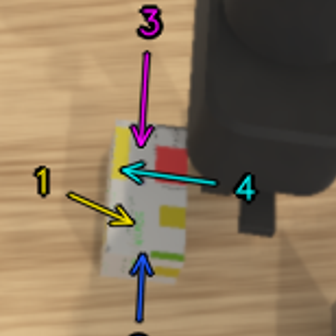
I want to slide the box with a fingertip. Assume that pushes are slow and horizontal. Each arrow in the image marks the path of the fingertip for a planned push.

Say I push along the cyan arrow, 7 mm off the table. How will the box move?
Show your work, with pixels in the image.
The push goes from (215, 183) to (123, 170).
In the image, it goes mostly left.
The center of mass is at (144, 200). Projected to the push's height, it's at (142, 206).
The push's line passes above the center of mass.
Pushing left, above the center of mass, turns it counterclockwise.
Answer: It slides, and turns counterclockwise by about 45° (seen from above).
